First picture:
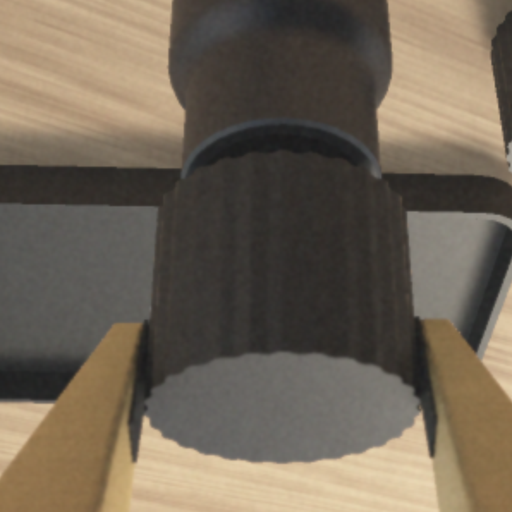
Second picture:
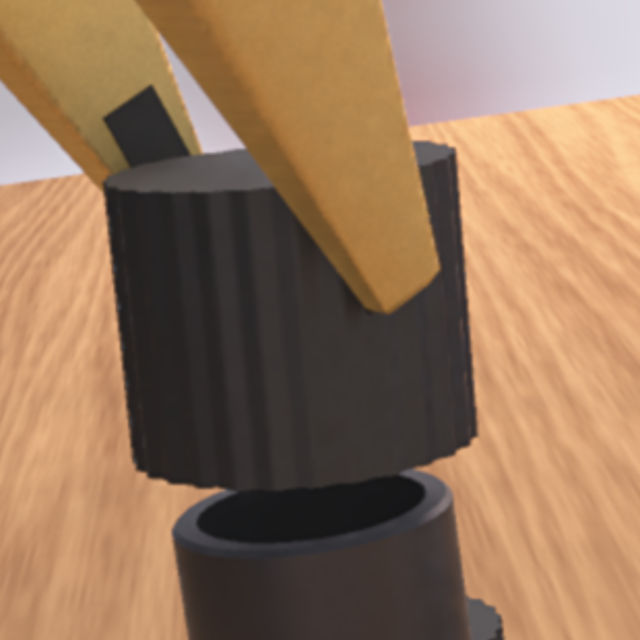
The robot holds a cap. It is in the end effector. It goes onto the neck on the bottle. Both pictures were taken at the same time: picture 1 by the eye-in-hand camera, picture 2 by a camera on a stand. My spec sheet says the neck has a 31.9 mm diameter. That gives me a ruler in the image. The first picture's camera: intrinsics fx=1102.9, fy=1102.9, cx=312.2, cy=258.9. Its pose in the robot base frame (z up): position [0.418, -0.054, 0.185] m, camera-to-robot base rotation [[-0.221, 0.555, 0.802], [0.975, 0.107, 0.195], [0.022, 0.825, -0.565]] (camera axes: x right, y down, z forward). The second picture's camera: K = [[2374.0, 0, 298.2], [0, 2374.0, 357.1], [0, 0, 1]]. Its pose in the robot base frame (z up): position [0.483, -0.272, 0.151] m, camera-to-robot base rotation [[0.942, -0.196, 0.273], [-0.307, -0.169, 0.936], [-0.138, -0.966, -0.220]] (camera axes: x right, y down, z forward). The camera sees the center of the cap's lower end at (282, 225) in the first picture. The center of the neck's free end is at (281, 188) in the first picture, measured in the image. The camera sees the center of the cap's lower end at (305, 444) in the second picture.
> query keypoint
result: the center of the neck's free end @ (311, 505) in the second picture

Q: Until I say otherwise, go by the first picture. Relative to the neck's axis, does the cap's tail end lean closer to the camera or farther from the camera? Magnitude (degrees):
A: 3 degrees farther

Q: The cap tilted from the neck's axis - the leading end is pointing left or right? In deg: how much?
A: 0 degrees

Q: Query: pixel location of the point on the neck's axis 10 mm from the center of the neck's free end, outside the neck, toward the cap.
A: (282, 239)

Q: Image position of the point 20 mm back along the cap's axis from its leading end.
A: (282, 340)

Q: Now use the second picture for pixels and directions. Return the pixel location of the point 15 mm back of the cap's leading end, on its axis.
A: (293, 312)

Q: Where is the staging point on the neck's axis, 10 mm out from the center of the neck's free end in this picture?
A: (298, 420)

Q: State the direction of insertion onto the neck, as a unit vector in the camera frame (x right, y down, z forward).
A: [0.14, 0.97, 0.22]

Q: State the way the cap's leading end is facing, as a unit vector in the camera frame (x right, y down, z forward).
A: [0.09, 0.98, 0.20]

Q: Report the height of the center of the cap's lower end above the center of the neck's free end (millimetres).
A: 7.1

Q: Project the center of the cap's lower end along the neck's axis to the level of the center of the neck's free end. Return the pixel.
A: (313, 504)

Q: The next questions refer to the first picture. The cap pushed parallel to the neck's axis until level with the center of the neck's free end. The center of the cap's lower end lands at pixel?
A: (282, 189)

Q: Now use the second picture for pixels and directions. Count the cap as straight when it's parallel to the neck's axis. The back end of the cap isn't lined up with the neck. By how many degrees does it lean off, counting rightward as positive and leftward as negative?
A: +3°

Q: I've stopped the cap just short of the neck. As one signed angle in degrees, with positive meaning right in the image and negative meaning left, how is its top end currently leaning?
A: 3°
